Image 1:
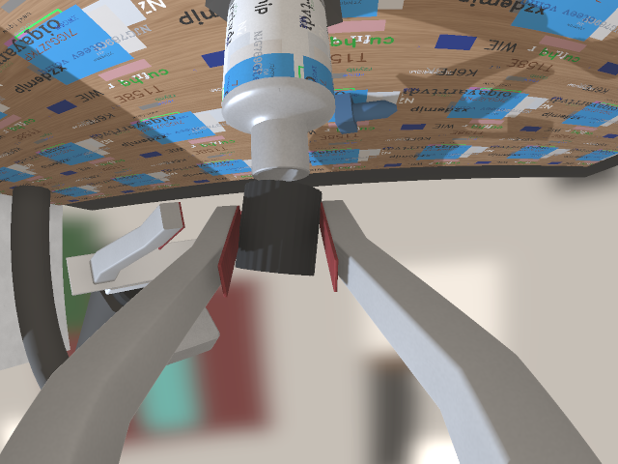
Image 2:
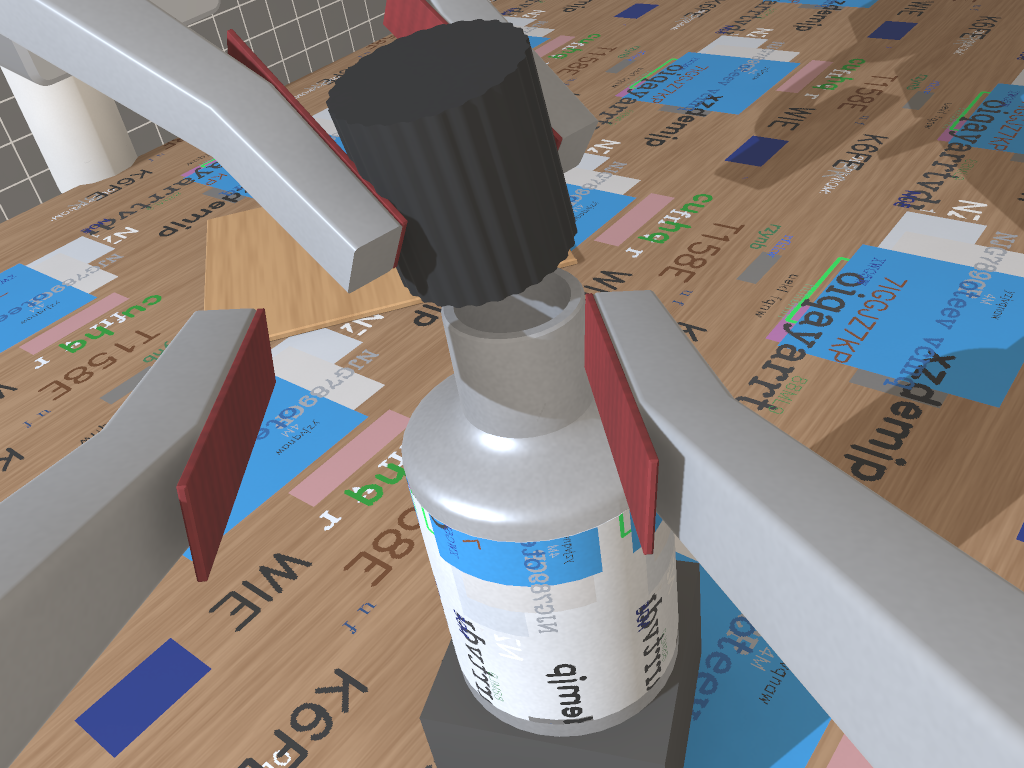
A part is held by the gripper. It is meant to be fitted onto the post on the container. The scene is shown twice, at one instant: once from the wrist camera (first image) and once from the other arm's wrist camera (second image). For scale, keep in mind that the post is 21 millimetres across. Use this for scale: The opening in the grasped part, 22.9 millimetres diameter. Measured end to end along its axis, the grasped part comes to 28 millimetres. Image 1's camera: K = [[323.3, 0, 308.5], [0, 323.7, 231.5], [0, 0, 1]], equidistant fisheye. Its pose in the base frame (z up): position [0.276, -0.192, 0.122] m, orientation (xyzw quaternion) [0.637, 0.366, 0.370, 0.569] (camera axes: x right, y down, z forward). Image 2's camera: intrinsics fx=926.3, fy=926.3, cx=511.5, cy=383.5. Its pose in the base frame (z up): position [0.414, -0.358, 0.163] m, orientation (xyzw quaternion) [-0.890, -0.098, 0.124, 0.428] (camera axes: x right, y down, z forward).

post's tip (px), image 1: (280,175)
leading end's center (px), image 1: (283,190)
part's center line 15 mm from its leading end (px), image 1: (278,233)
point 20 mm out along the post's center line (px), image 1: (283,230)
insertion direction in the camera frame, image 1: [-0.05, -1.00, 0.08]
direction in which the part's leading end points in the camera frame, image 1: [0.10, -0.99, 0.10]
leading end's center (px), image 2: (487,247)
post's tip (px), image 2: (512,298)
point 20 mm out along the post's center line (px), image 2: (491,171)
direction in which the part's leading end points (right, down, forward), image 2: [0.26, 0.70, 0.66]
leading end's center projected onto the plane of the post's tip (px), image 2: (494,285)
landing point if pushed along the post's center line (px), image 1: (282,171)
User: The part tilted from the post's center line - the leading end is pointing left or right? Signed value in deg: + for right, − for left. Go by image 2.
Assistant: 8
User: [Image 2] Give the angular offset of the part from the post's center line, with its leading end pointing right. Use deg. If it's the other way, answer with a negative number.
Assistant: 8
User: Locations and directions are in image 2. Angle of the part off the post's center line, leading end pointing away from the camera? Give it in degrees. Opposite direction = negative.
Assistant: 5
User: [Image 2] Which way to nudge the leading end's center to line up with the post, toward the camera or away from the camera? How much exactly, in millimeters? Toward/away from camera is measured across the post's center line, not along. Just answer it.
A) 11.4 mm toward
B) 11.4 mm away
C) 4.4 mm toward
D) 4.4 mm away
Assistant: C
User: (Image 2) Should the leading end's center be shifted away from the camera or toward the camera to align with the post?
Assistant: toward
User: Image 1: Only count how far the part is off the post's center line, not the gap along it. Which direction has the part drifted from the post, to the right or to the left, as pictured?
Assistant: It has drifted to the right.
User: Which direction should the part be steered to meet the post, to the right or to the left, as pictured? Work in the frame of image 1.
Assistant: It should be steered to the left.
